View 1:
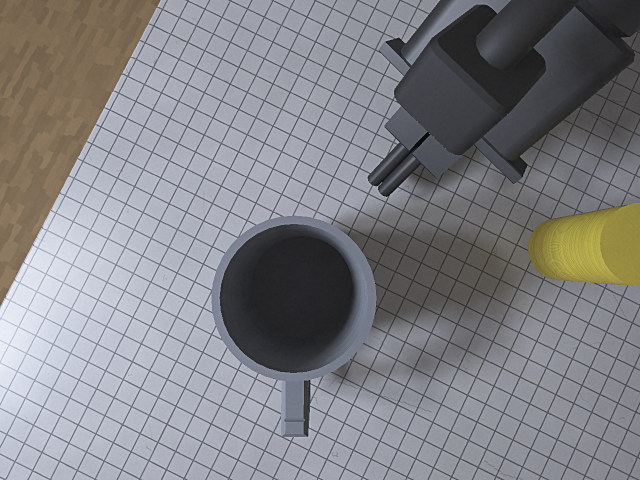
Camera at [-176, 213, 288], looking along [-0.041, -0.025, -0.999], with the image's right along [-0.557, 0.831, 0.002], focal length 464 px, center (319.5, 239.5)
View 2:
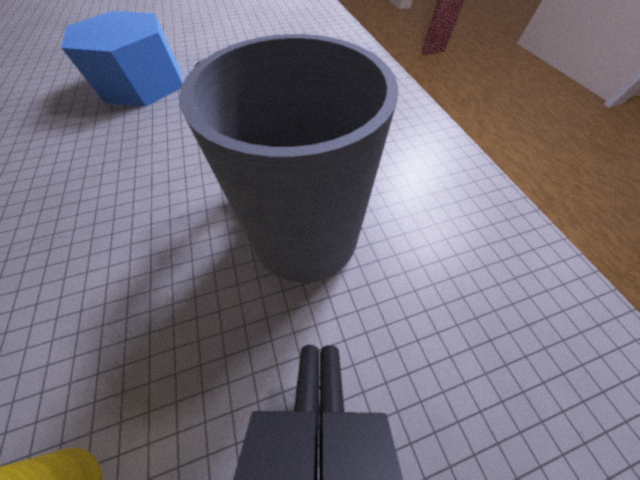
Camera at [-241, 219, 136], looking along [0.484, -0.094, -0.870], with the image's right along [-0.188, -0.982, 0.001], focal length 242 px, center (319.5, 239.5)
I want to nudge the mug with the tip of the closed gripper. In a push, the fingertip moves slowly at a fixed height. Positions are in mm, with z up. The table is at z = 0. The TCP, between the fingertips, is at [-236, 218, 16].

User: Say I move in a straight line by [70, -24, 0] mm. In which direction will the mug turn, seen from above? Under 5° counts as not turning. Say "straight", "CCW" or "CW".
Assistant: CCW

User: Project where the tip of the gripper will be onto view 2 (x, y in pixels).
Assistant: [338, 225]

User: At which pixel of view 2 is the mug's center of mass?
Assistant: [292, 183]
